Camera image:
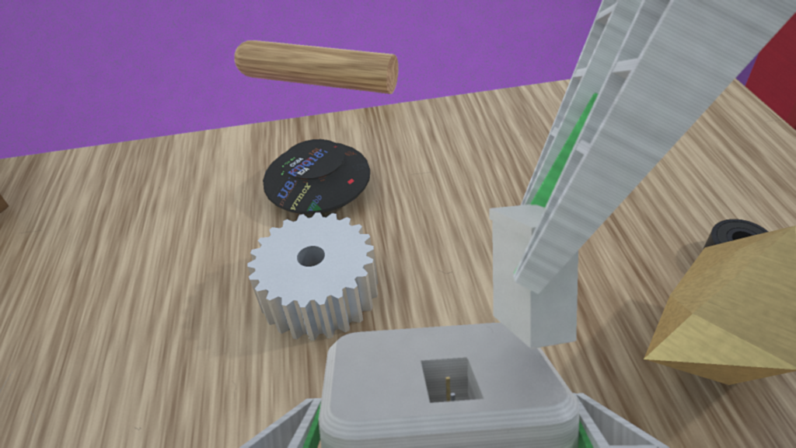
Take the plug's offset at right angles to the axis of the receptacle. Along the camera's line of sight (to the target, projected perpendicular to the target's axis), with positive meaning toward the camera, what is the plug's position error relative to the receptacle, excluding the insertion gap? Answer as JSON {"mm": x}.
{"mm": -3}

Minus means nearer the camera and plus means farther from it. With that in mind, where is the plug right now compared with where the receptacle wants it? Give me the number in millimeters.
+3 mm

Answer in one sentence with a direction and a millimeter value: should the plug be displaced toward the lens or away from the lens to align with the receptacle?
It should be displaced 3 mm toward the lens.

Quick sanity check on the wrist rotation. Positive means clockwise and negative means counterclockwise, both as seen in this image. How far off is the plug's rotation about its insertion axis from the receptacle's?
-11°

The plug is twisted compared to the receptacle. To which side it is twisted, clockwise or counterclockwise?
Counterclockwise

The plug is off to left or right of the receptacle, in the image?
Right

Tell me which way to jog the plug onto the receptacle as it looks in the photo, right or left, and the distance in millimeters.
Left, 15 millimeters

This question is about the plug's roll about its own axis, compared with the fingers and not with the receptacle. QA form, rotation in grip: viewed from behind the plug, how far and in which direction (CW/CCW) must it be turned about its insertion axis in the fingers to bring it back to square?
22° CW

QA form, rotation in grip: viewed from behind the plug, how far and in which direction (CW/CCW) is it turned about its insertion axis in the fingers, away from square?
22° CCW
